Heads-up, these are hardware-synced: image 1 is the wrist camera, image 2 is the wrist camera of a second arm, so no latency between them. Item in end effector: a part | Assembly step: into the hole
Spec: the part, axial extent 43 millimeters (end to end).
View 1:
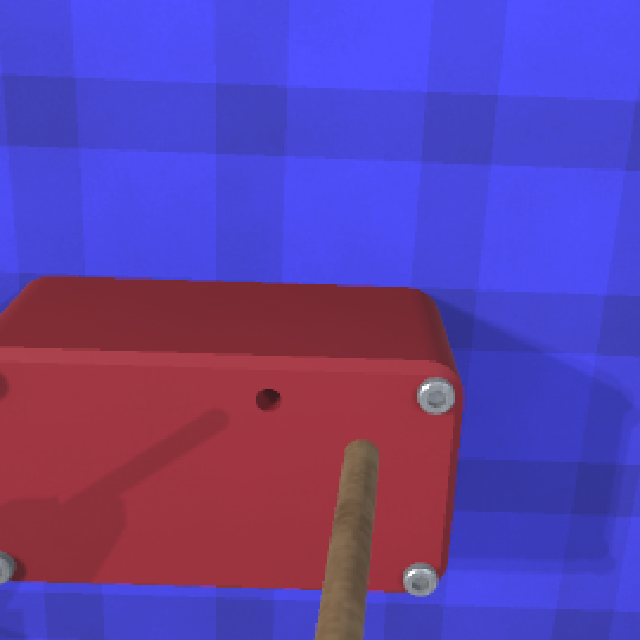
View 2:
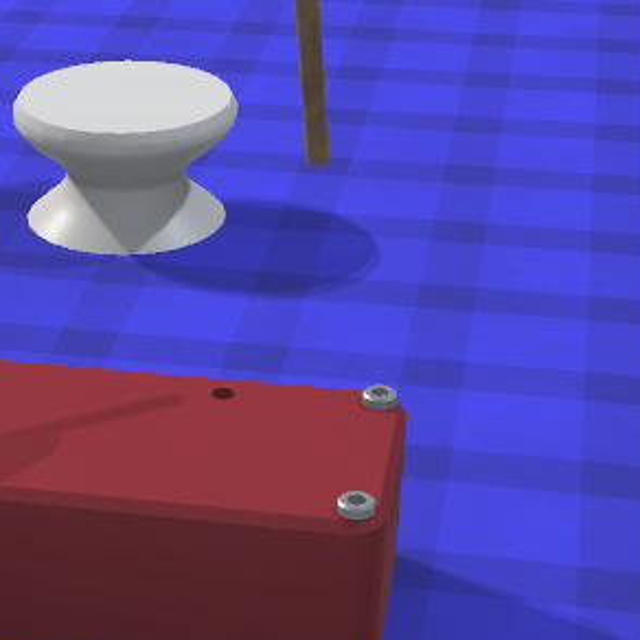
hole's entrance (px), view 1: (268, 400)
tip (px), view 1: (362, 454)
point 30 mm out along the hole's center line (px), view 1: (254, 509)
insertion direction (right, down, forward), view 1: [0.00, -0.31, 0.95]
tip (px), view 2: (318, 160)
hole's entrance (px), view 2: (223, 393)
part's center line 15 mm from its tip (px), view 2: (312, 79)
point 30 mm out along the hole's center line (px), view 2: (225, 246)
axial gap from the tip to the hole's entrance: 4.06 cm
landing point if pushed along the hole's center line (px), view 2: (308, 360)
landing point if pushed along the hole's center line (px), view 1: (352, 316)
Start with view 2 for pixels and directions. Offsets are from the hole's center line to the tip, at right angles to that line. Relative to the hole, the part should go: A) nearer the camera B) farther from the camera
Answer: A
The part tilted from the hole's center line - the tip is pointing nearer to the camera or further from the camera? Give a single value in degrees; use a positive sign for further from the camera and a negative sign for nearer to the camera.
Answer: -1
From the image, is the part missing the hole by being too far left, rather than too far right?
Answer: No
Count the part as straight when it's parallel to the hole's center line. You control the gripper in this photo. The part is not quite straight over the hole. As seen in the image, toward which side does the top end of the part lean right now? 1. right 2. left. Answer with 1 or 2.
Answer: 2
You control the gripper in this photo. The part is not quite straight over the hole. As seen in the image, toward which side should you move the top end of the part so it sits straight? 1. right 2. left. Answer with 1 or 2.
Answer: 1
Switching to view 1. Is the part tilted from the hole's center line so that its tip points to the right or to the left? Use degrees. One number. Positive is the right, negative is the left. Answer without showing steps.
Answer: 7
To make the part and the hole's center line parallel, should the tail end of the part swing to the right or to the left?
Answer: right
